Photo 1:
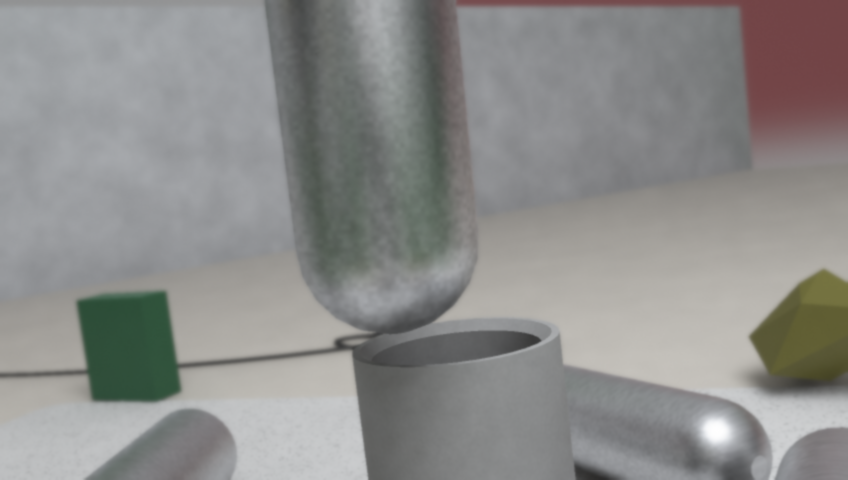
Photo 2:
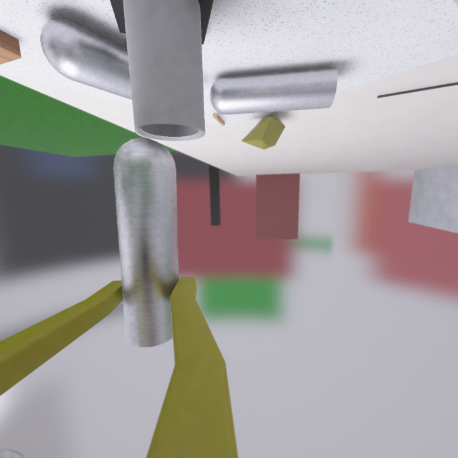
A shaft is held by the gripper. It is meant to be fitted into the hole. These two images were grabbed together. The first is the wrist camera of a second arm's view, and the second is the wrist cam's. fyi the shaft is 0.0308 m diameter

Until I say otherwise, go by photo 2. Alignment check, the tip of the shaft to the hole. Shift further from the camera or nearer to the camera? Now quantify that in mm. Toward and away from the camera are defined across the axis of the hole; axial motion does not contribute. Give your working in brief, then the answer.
Photo 2: tip at [144, 139], hole at [171, 133]
Photo 1: tip at [397, 329], hole at [455, 339]
Let g be the gap along the axis, d the offset away from photo 2's camera, and s the offset to the right in photo 2
s ≈ -14.2 mm
In photo 2 it looks 3.1 mm out along the axis: 0.97 g + 0.23 d + 0.01 s = 3.1
In photo 1 it looks -9.5 mm across the axis (right is positive): 0.99 d - 0.15 s = -9.5
Solving: g = 6.1 mm, d = -11.7 mm
Answer: further, 11.7 mm
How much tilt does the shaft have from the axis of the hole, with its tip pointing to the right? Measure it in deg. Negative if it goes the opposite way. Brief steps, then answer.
Tip at [144, 139]
50 mm back along its center line: [149, 233]
If it were straight, that would be at [152, 233]
The difference has a component of 3.5 px to the left
At about 1.9 px/mm, that's 3.5 / 1.9 = 1.8 mm
Its tail end leans asin(1.8 / 50) = 2° that way, so its tip points to the right
Answer: 2
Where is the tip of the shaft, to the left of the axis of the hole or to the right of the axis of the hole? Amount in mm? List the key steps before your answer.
Tip at [144, 139], hole at [171, 133]
Gap along the axis ≈ 6.3 mm
Pushed straight in, it lands at [143, 126]
Its miss has a component of 27.1 px to the left
Scale that way ≈ 1.91 px/mm
Offset = 27.1 / 1.91 = 14.2 mm
Answer: left, 14.2 mm
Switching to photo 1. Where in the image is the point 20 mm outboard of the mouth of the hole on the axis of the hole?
[442, 234]
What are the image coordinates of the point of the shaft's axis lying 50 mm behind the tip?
[364, 30]
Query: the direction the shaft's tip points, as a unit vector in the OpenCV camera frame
[0.10, 0.99, 0.14]
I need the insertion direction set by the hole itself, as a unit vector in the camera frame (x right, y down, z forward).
[0.12, 0.99, 0.10]
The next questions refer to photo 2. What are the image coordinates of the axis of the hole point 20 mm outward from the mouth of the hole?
[173, 169]
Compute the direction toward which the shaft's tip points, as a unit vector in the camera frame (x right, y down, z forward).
[0.02, -0.99, -0.17]
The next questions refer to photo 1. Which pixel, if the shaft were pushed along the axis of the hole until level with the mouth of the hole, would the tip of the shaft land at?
[402, 365]
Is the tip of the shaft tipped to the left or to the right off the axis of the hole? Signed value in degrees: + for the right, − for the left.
-1
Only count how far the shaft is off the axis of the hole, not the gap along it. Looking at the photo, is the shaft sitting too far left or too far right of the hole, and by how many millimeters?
Too far left, 10.0 mm
